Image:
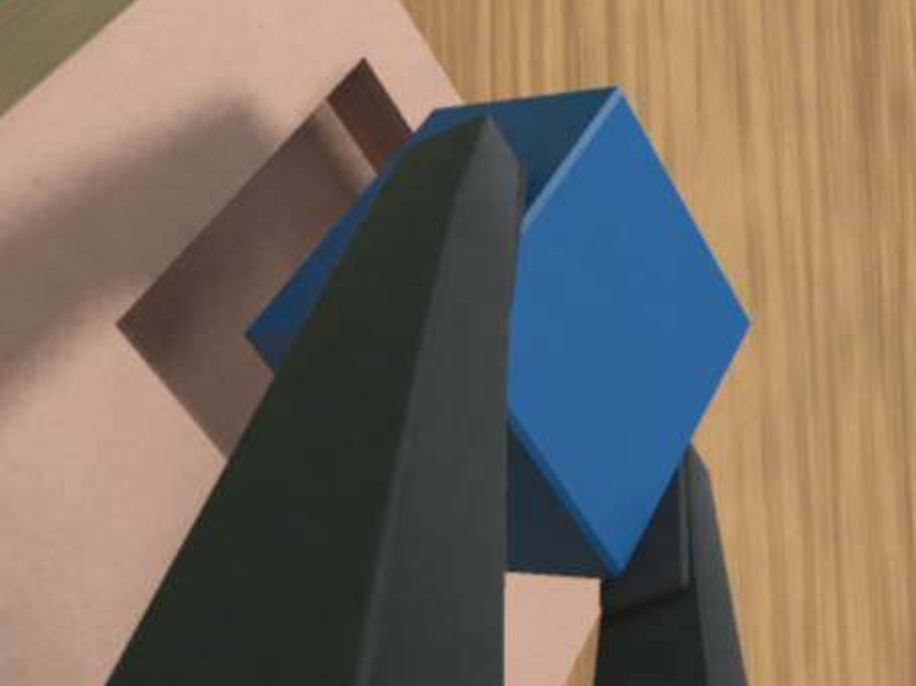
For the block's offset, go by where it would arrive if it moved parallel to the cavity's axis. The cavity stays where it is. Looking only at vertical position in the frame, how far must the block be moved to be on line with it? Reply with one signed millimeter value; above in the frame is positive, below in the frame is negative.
+1.1 mm
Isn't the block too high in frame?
No
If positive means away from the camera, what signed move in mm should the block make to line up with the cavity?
-0.9 mm
